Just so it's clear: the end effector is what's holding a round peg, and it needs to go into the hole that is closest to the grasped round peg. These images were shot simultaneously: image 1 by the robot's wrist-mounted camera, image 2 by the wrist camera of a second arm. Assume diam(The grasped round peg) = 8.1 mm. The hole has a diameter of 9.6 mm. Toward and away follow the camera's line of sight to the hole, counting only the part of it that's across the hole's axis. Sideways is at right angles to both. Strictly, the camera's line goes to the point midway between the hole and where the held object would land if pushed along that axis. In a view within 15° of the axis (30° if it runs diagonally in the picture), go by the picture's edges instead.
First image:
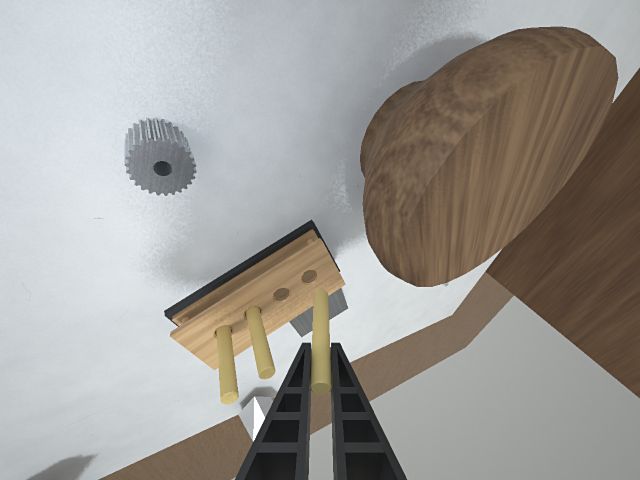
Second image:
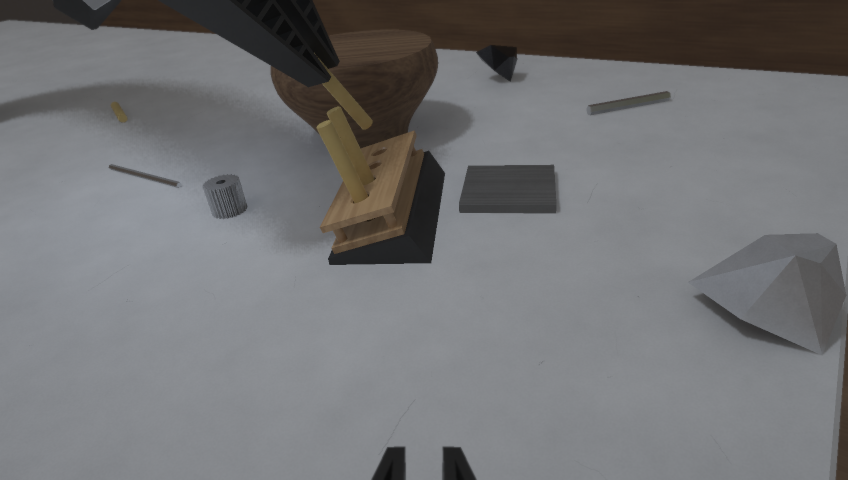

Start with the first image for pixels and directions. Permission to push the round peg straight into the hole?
Not yet. Swing the round peg's back end 19° right and 10° away from the camera, pivoting on its leading end. Then slide it straight in.
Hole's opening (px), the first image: x=310, y=277
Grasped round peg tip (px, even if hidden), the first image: x=321, y=294
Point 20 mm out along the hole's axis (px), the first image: x=321, y=296
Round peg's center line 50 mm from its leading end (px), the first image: x=321, y=374
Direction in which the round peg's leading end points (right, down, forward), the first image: [0.00, -0.45, 0.90]
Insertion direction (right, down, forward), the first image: [-0.36, -0.43, 0.83]
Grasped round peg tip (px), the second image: x=367, y=125
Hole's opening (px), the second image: x=379, y=151
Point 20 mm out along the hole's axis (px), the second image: x=366, y=122
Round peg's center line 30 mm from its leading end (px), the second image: x=336, y=89
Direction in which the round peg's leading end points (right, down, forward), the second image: [0.52, 0.54, 0.66]
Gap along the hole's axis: 18.0 mm
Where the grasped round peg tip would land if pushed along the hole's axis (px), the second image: x=379, y=151
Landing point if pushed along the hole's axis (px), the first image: x=310, y=277

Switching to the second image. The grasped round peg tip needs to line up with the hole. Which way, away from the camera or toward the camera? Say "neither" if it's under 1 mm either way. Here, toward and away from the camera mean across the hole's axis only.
neither
